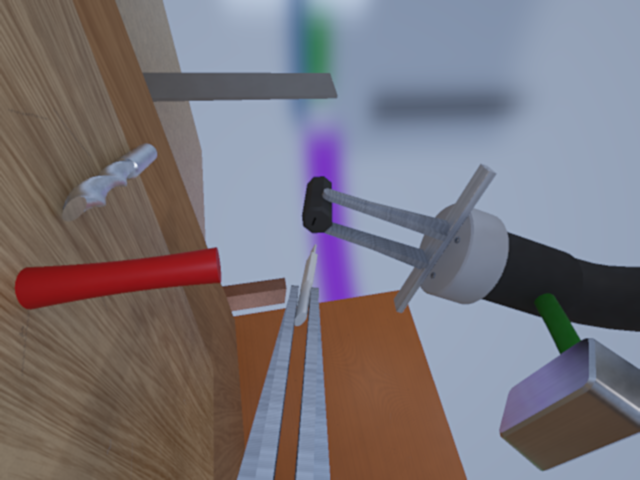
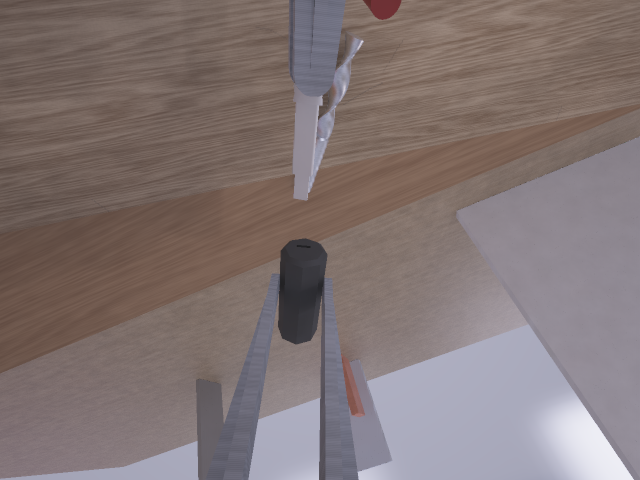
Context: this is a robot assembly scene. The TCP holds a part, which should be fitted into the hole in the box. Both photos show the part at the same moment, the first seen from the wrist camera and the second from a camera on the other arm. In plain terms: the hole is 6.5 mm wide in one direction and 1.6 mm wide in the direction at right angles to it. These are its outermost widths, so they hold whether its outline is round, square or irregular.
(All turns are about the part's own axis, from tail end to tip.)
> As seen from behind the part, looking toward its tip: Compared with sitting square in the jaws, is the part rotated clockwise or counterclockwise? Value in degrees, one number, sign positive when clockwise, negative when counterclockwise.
22
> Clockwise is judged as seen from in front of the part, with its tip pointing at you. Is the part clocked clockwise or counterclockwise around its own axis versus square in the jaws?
Counterclockwise
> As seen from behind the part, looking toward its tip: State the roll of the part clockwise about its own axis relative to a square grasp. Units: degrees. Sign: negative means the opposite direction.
22
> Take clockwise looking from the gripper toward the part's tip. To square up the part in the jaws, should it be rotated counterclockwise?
Yes
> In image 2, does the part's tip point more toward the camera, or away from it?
Away
